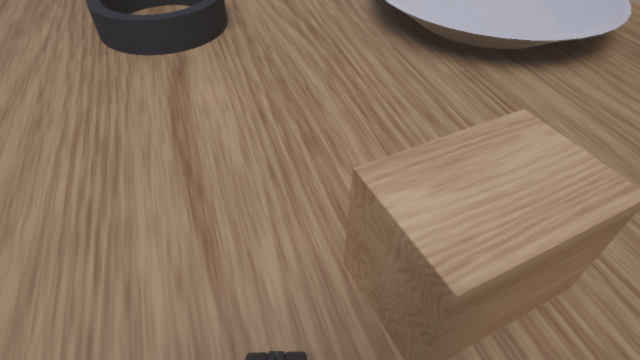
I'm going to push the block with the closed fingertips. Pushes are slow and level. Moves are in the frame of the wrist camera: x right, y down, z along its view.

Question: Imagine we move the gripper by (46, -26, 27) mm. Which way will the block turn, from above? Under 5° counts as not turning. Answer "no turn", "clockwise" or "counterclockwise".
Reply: clockwise

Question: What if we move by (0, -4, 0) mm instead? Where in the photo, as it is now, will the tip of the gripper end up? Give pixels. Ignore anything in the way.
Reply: (276, 347)
